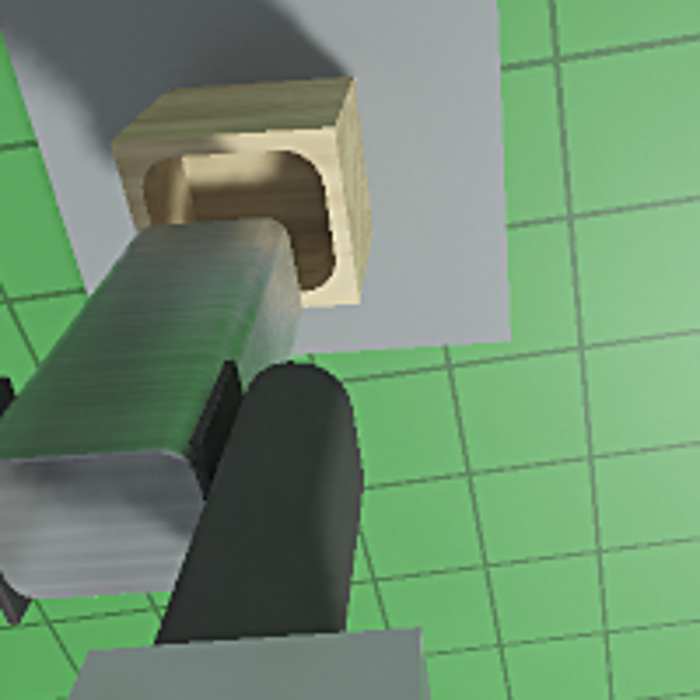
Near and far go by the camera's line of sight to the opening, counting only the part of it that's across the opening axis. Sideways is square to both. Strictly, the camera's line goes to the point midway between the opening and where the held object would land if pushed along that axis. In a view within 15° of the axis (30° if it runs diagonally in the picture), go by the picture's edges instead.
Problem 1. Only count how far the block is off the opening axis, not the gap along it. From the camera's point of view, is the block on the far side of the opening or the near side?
The far side
